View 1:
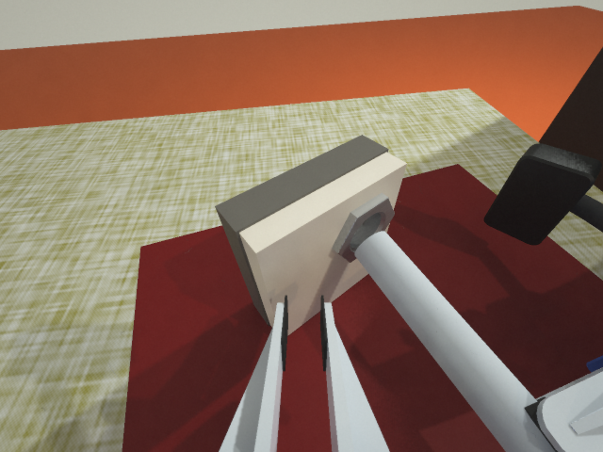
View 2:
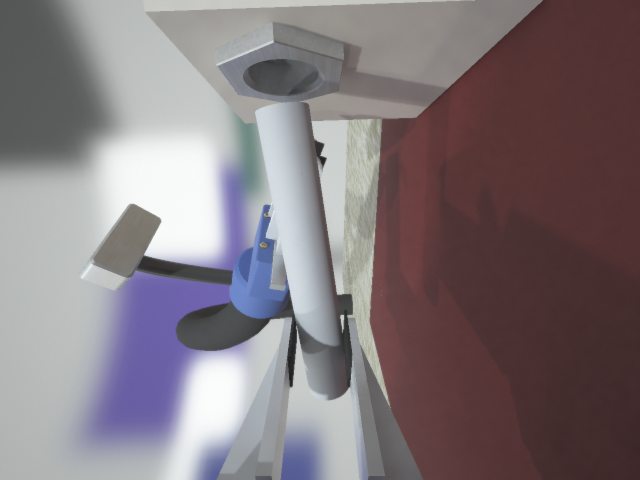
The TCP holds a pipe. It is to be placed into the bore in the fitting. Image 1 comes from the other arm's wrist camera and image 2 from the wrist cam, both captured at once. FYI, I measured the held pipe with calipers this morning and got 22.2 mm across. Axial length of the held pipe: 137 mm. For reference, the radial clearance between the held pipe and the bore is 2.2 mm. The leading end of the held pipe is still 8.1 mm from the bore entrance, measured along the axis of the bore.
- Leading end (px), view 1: (370, 244)
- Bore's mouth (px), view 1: (368, 232)
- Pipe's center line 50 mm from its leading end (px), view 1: (433, 320)
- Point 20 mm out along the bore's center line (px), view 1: (394, 253)
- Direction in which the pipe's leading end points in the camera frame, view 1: [-0.49, -0.71, 0.50]
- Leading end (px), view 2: (282, 109)
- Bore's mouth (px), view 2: (284, 80)
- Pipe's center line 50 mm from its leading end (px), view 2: (302, 227)
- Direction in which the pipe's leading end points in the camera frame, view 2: [-0.15, -0.96, -0.25]
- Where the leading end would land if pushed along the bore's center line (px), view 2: (281, 88)
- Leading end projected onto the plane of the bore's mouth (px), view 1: (360, 236)
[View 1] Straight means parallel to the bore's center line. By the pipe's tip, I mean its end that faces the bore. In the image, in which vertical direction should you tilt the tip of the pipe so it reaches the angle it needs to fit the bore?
Down
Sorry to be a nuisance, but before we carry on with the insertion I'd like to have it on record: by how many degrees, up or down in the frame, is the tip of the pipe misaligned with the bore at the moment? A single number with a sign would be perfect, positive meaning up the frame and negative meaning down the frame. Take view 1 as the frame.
+10°
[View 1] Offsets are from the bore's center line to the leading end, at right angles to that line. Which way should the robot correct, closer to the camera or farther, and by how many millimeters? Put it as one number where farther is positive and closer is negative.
+5.8 mm
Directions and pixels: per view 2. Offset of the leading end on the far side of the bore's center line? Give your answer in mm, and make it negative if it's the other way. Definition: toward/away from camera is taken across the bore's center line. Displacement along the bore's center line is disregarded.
+7.3
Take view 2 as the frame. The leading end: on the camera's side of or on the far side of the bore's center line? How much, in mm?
Far side, 7.3 mm
